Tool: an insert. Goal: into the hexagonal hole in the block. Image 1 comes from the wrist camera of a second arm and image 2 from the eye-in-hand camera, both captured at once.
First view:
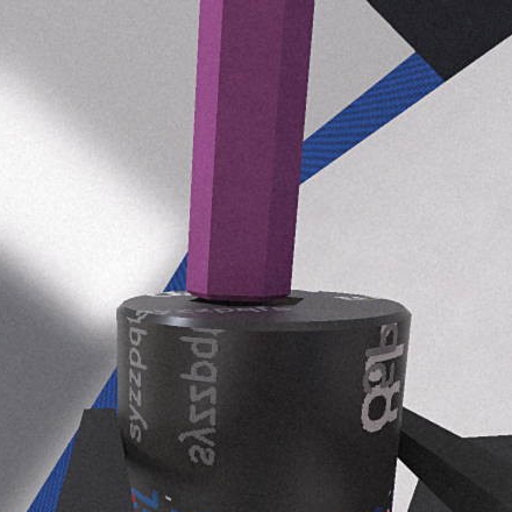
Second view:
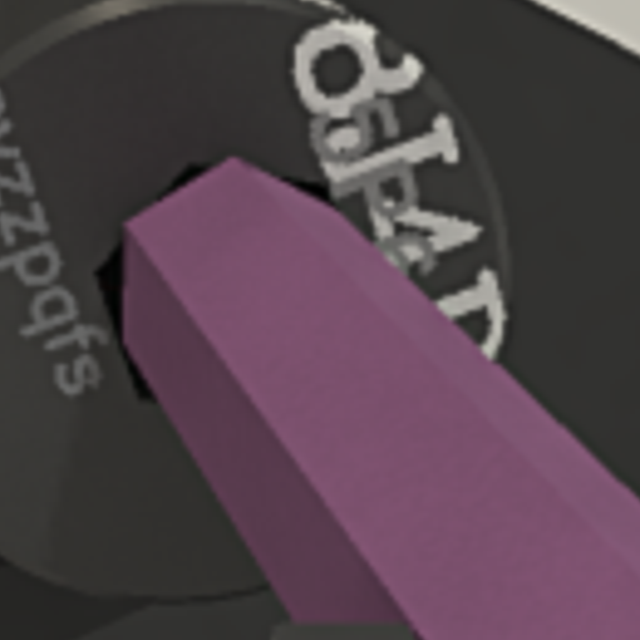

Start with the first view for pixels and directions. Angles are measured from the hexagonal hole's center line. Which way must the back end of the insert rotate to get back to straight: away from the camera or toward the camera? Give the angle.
Toward the camera, 1.7°
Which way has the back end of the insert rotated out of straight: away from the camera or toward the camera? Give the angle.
Away from the camera, 1.7°
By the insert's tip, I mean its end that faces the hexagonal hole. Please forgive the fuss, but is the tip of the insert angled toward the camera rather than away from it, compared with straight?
Yes
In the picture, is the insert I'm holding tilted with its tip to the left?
Yes
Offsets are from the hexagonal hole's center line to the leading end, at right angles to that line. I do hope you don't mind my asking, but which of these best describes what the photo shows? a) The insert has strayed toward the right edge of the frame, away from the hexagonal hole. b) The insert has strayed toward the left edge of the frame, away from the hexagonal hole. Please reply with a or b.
b
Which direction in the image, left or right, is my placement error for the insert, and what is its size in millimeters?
Left, 2.1 mm
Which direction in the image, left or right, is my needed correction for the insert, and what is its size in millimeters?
Right, 2.1 mm
